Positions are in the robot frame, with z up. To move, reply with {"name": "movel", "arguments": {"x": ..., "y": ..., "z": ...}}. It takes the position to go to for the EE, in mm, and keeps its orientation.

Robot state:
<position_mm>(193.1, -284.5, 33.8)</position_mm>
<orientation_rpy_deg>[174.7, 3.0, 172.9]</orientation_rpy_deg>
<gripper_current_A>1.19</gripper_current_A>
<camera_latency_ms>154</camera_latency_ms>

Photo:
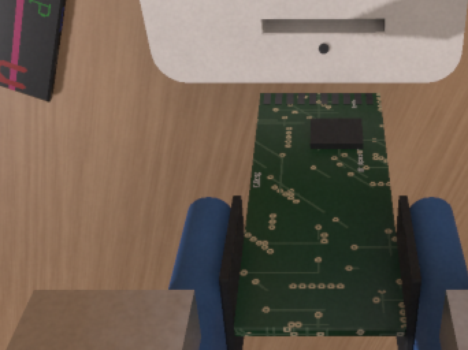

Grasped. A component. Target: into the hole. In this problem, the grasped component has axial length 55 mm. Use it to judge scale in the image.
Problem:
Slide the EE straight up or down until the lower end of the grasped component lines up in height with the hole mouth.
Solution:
{"name": "movel", "arguments": {"x": 193.1, "y": -284.5, "z": 22.2}}
